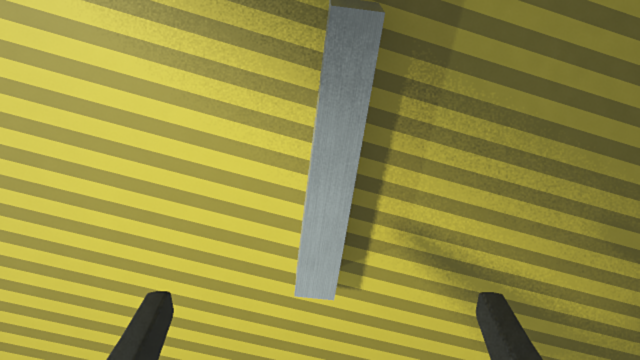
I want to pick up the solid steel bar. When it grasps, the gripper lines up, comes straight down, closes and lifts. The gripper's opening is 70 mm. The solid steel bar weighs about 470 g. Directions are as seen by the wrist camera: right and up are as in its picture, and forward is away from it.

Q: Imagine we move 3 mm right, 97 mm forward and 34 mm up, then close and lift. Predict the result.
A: It's held firmly, and lifts cleanly.

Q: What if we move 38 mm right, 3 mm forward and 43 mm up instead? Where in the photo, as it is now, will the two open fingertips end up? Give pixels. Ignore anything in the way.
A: (335, 117) and (632, 117)

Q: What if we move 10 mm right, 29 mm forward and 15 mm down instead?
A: (238, 329) and (479, 329)
